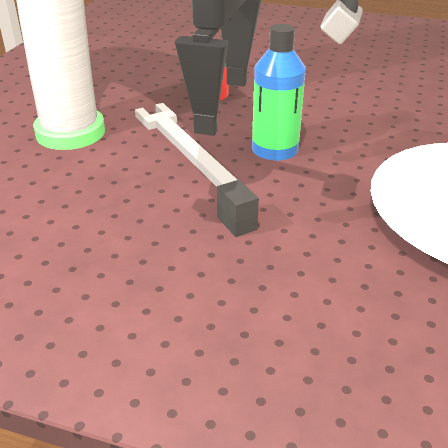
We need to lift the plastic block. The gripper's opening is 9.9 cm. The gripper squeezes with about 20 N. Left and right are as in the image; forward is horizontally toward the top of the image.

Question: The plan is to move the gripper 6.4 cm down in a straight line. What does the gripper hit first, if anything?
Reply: Nothing
